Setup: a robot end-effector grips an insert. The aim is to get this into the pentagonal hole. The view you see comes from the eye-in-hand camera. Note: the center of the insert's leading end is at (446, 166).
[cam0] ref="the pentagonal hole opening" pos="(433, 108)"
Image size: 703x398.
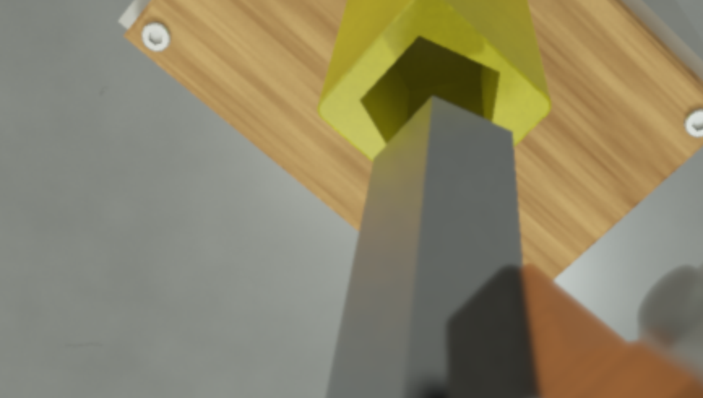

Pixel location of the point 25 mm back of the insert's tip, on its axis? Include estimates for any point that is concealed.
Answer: (442, 241)

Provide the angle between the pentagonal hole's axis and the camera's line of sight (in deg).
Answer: 19

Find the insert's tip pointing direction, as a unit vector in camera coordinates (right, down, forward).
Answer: [0.08, -0.50, 0.86]

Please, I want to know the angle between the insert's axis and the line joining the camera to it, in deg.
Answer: 21

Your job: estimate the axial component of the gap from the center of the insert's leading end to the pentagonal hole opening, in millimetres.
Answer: 21.9

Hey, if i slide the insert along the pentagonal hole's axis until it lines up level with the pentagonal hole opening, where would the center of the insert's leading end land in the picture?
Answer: (446, 113)

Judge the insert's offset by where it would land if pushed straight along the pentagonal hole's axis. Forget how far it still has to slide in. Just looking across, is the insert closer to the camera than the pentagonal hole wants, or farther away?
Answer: farther away

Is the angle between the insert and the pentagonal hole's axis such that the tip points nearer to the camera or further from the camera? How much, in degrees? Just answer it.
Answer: 0°

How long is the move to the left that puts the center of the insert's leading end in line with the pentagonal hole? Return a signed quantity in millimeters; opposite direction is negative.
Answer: +2.1

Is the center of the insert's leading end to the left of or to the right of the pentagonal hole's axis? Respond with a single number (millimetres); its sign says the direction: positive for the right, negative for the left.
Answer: +2.1

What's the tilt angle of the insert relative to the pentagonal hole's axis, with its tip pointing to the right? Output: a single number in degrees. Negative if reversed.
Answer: +1

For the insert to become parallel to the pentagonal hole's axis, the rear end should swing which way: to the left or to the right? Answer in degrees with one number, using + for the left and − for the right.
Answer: -1
